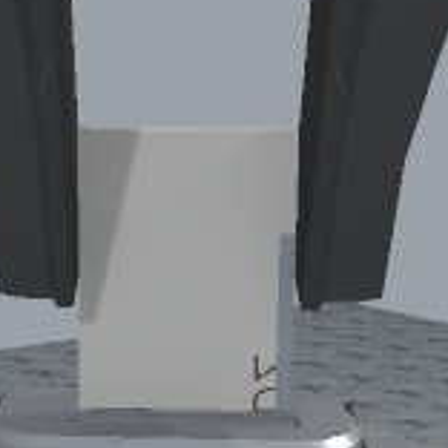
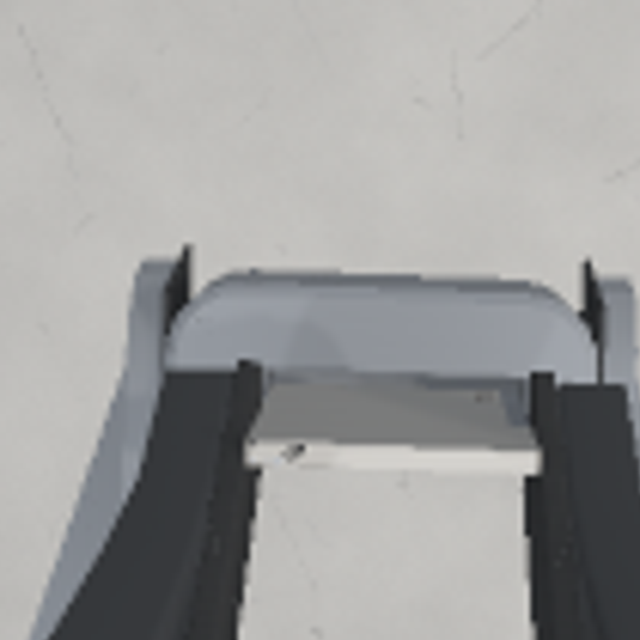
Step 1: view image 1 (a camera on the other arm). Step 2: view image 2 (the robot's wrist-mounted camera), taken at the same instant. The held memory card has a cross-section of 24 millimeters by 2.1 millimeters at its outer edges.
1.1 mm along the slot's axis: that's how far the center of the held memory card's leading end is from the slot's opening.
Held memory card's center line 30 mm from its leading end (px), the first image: (187, 146)
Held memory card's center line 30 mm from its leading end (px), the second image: (392, 454)
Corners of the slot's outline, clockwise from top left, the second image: (264, 370), (526, 380), (525, 421), (263, 411)
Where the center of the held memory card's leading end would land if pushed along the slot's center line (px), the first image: (184, 417)
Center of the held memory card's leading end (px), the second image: (394, 397)
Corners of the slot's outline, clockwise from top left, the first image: (73, 408), (295, 412), (300, 426), (69, 421)
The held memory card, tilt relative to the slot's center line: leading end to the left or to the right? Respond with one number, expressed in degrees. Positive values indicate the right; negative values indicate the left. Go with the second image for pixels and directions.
0.0
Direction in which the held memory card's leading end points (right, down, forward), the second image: [0.00, -0.04, 1.00]
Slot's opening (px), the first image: (184, 417)
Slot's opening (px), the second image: (394, 395)
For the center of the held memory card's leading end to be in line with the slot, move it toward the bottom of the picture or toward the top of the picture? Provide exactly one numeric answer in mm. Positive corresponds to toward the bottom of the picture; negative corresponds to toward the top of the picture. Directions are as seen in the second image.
0.0
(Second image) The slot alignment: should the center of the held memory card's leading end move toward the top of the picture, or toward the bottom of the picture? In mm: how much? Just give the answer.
0.0 mm
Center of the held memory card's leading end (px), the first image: (184, 407)
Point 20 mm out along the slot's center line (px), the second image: (393, 430)
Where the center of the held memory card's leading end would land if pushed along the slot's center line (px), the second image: (394, 395)
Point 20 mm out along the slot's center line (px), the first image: (186, 245)
